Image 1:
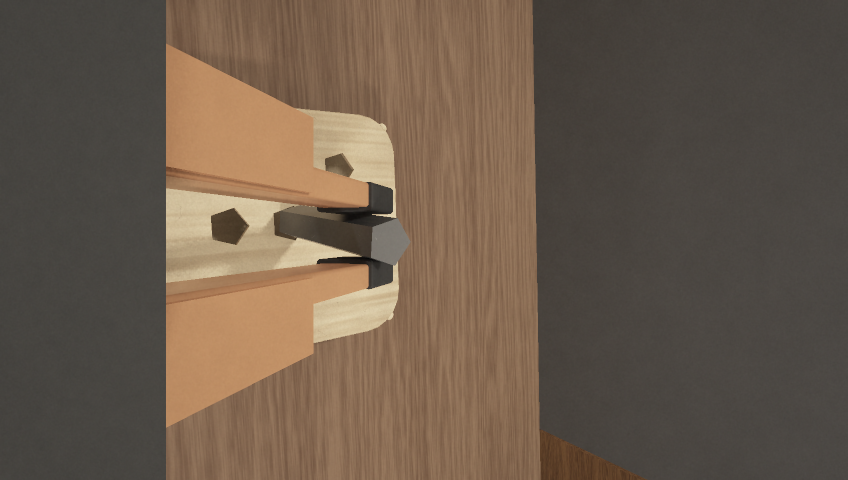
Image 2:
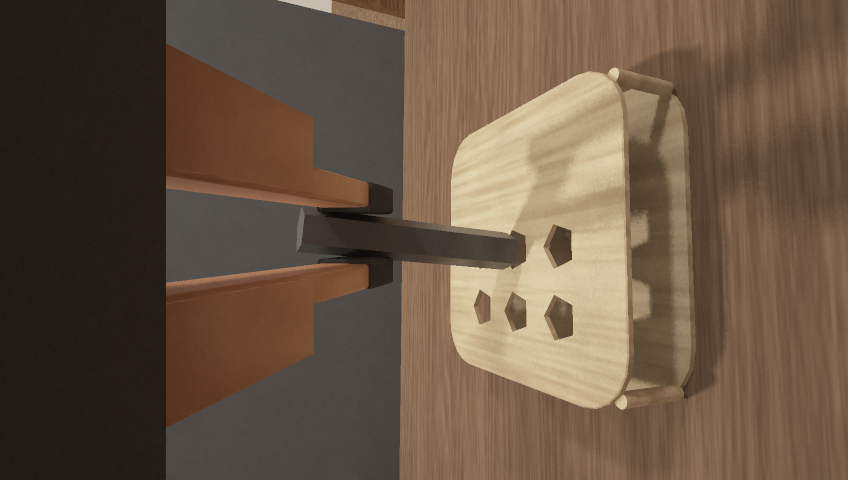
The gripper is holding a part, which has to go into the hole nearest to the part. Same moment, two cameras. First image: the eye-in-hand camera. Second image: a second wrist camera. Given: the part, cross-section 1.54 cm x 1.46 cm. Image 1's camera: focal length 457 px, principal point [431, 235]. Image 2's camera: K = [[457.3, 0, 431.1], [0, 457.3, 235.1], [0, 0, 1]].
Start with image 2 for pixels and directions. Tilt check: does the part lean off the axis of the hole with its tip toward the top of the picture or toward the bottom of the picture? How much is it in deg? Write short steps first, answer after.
Tip at [507, 251]
50 mm back along its center line: [391, 239]
If it were straight, that would be at [391, 247]
The difference has a component of 8.6 px toward the top of the picture
At about 2.77 px/mm, that's 8.6 / 2.77 = 3.1 mm
Its rear end leans asin(3.1 / 50) = 4° that way, so its tip points toward the bottom of the picture
Final answer: down, 4°
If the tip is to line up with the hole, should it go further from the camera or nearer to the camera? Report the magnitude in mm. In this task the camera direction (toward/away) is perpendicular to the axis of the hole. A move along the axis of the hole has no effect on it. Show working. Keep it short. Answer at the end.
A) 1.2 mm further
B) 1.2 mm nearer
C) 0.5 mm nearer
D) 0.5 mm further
Image 2: tip at [507, 251], hole at [515, 249]
Image 1: tip at [294, 221], hole at [289, 223]
Let g be the gap along the axis, d the offset away from image 2's camera, and s the offset downward in image 2
s ≈ 0.9 mm
In image 2 it looks 3.1 mm out along the axis: 0.82 g + 0.57 d = 3.1
In image 1 it looks 2.1 mm out along the axis: 0.34 g + 0.94 d - 0.05 s = 2.1
Solving: g = 2.9 mm, d = 1.2 mm
Final answer: B
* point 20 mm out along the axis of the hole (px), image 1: [305, 224]
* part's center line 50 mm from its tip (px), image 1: [343, 232]
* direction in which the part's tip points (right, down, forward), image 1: [-0.61, -0.10, 0.79]
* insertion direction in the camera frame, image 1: [-0.61, -0.04, 0.79]
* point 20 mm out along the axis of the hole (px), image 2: [472, 247]
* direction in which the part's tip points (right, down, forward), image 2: [0.91, 0.10, 0.41]
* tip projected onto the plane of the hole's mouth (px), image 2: [513, 251]
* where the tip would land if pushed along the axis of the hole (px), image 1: [291, 221]
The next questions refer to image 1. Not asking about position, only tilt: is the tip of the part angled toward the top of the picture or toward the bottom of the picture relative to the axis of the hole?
up
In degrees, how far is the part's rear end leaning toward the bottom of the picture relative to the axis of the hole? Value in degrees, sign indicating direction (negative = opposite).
4
